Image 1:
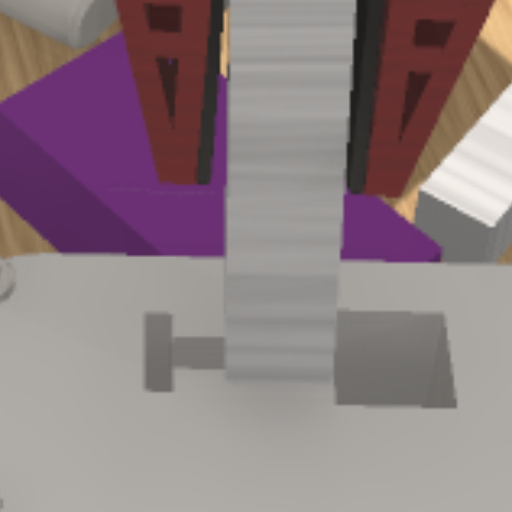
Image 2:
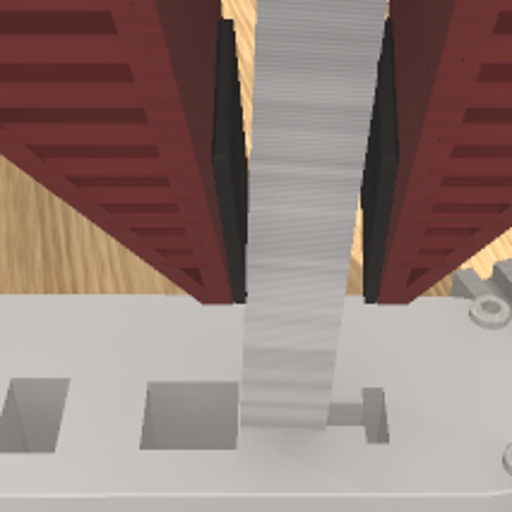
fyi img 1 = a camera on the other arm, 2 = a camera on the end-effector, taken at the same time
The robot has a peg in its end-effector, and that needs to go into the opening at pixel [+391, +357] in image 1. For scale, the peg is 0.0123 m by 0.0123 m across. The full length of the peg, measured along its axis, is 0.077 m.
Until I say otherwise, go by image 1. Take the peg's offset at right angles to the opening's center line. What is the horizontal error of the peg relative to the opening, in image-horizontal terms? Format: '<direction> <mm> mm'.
left 13.3 mm
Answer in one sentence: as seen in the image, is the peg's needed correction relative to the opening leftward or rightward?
Its needed correction is rightward.
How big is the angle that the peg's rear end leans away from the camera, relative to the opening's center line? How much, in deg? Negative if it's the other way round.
5
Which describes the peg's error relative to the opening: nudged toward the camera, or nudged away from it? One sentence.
It's nudged toward the camera.
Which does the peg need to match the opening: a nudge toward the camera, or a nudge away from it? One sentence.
It needs a nudge away from the camera.
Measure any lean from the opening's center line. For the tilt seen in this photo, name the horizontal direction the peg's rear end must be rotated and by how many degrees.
Right, 3°
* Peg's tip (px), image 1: [277, 344]
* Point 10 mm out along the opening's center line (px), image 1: [400, 304]
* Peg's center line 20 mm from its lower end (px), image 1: [281, 220]
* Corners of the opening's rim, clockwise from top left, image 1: [328, 309], [444, 312], [457, 408], [336, 405]
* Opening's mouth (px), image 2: [191, 414]
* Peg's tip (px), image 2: [283, 396]
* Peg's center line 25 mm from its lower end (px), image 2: [294, 276]
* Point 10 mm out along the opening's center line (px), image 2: [187, 366]
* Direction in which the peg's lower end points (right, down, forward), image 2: [-0.07, 0.68, 0.73]
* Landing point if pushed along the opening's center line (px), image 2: [283, 410]
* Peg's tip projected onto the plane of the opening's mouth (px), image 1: [275, 360]
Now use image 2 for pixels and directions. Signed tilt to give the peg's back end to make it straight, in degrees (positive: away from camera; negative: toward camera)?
+5°
